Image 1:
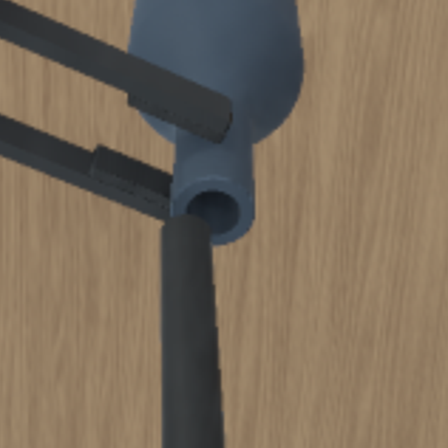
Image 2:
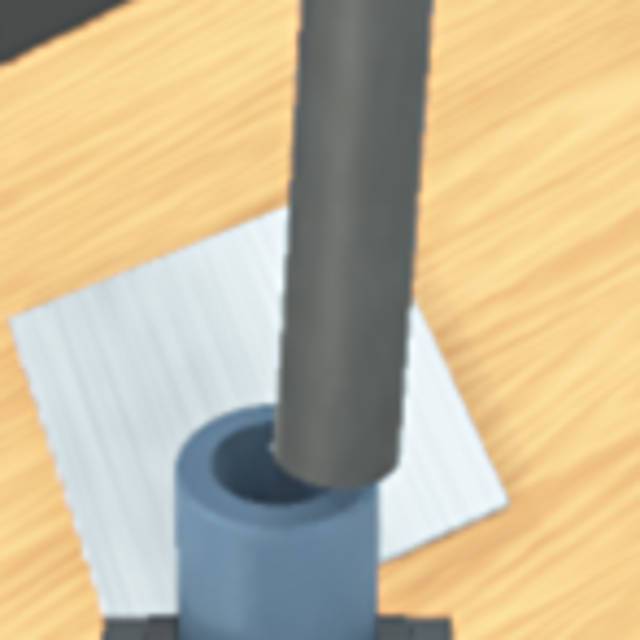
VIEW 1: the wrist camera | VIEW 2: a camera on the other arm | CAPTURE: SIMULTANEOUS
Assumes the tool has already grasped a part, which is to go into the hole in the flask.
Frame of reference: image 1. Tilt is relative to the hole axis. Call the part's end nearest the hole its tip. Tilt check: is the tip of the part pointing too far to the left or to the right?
left
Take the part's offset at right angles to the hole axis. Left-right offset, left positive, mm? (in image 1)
5 mm
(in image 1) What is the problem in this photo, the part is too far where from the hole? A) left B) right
A
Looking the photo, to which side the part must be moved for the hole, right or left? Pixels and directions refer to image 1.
Right
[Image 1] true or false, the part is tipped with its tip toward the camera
true
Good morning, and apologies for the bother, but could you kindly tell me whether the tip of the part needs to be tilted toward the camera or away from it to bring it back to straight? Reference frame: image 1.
Away
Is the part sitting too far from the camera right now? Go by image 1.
Yes
